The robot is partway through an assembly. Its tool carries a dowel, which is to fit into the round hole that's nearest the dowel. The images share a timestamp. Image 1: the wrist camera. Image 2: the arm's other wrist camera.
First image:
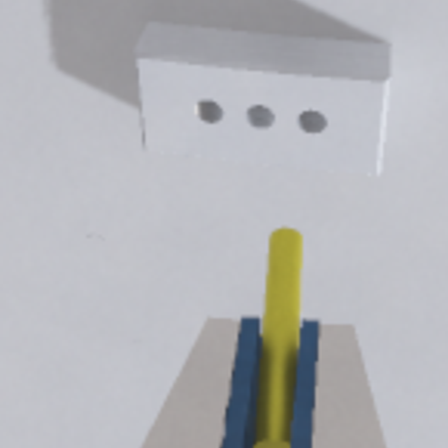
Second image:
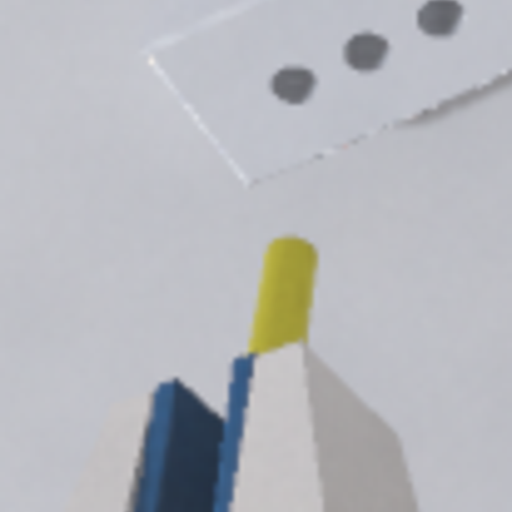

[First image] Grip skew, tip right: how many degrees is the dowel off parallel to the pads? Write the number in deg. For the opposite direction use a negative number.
-2

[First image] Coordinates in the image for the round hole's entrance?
(312, 122)

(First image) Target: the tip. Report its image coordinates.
(286, 238)

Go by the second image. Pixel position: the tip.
(291, 254)

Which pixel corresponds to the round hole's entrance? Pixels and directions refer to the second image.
(294, 85)

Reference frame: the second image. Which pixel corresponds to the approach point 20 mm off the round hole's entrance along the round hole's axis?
(285, 210)

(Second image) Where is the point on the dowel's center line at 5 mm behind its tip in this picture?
(285, 295)

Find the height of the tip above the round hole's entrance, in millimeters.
26.6 mm

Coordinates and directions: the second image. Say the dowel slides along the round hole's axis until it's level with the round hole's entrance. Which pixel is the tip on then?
(302, 81)

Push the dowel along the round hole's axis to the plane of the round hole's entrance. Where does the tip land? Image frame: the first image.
(306, 121)
